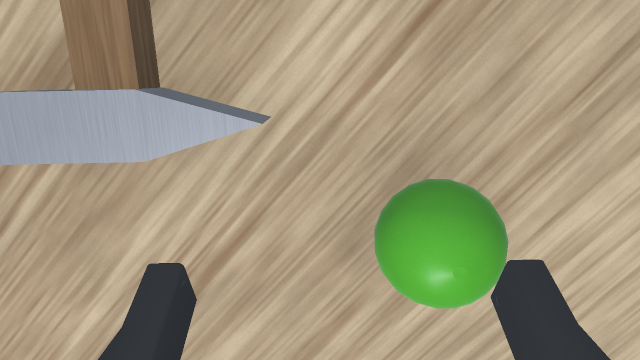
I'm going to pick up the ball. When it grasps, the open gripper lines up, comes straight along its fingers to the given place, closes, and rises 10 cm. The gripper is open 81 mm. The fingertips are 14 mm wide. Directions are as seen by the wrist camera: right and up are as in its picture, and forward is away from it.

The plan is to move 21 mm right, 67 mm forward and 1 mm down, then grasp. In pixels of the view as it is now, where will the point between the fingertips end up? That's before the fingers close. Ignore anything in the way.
[382, 242]

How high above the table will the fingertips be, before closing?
44 mm

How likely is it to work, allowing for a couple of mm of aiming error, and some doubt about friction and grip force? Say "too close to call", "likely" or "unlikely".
unlikely

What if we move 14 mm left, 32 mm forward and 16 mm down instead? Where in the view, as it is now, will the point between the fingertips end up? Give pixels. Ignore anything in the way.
[299, 303]

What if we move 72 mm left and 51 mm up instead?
[73, 88]

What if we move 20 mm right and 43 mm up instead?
[421, 117]

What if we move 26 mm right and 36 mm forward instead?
[411, 254]
